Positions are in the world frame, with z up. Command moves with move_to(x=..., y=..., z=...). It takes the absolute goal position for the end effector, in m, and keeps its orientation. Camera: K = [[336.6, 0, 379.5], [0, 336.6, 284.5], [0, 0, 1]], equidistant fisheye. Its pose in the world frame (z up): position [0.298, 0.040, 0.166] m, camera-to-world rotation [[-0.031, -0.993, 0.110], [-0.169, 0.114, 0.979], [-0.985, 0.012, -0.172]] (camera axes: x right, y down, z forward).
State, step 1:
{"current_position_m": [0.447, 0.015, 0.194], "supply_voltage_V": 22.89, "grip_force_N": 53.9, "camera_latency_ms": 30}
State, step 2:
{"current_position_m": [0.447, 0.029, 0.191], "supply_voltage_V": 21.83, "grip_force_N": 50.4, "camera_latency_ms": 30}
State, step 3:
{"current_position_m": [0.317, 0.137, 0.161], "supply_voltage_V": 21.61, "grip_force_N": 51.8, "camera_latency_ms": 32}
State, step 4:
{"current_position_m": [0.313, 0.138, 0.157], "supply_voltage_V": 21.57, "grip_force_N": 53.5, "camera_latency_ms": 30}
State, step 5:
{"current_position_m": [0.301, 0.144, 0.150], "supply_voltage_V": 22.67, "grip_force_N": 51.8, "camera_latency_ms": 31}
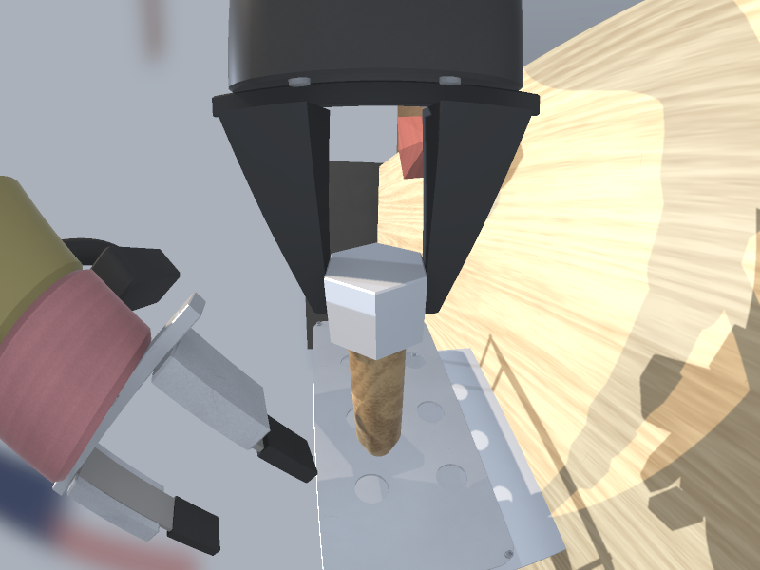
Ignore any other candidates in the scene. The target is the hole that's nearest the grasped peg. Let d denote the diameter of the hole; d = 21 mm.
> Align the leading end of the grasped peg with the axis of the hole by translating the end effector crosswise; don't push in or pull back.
move_to(x=0.303, y=0.147, z=0.149)
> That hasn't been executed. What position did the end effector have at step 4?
[0.313, 0.138, 0.157]
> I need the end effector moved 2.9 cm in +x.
move_to(x=0.330, y=0.144, z=0.150)
